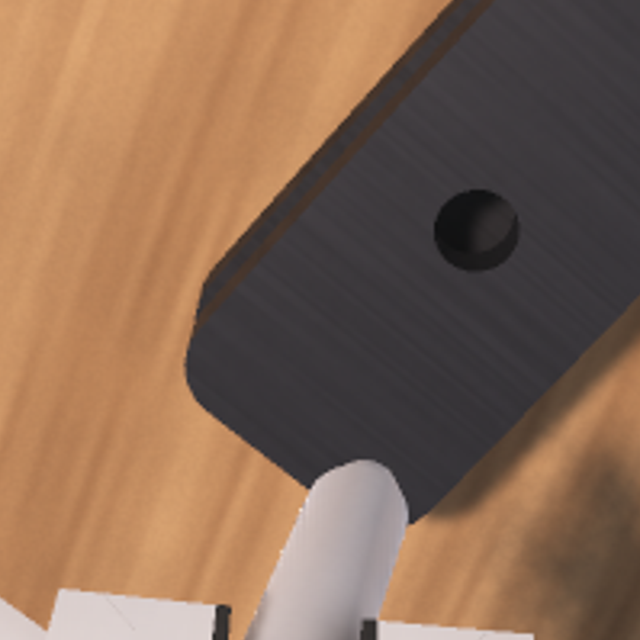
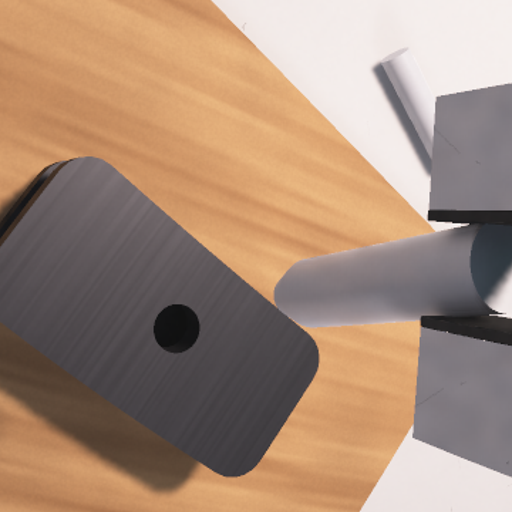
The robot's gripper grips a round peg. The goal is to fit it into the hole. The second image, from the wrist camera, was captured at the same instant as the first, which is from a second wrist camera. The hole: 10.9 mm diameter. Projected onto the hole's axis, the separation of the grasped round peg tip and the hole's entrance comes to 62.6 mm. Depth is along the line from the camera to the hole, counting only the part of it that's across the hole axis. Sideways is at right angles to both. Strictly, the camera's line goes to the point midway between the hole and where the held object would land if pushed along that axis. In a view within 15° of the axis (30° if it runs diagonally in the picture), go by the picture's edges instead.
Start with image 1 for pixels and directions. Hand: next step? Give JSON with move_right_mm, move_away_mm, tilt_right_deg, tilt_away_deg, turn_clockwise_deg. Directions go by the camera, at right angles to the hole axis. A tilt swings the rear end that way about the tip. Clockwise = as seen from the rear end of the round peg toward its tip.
{"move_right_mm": 15.1, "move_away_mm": -3.7, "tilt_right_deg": 9, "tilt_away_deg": 2, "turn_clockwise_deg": 0}
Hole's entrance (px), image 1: (476, 231)
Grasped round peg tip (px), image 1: (366, 487)
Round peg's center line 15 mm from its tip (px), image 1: (339, 559)
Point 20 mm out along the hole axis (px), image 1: (488, 282)
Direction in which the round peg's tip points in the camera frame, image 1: [0.13, -0.35, 0.93]
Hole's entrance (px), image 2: (176, 328)
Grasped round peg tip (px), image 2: (291, 295)
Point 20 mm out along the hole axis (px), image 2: (213, 343)
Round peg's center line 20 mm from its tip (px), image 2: (372, 284)
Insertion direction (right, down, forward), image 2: [-0.59, 0.00, 0.81]
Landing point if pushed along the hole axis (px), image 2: (149, 263)
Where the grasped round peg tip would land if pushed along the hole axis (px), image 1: (361, 273)
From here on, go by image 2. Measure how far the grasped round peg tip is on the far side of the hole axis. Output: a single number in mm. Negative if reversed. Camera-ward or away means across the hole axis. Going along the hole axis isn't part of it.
-11
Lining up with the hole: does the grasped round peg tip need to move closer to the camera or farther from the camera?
Farther
